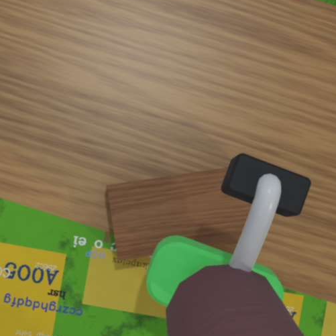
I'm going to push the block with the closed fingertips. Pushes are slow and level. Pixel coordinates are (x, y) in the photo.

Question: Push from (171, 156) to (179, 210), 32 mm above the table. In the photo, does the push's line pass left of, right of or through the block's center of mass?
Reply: Through it

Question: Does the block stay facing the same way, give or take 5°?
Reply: Yes
